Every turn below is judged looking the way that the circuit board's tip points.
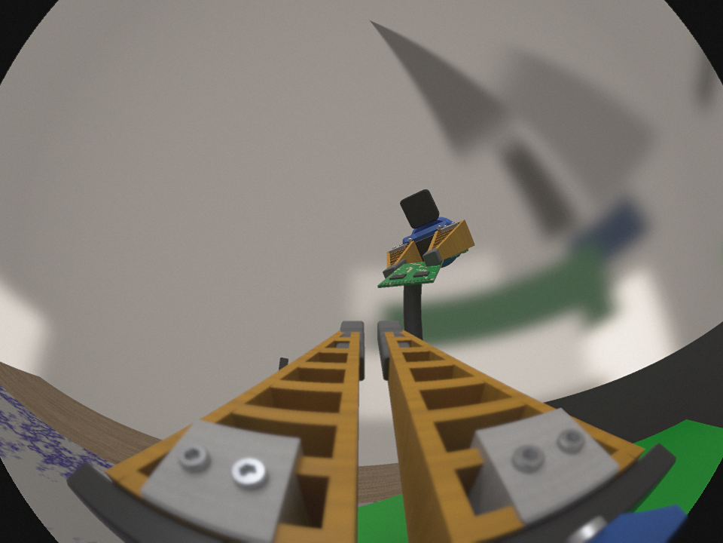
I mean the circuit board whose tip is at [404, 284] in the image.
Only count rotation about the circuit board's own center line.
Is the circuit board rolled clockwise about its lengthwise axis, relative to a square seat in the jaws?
No
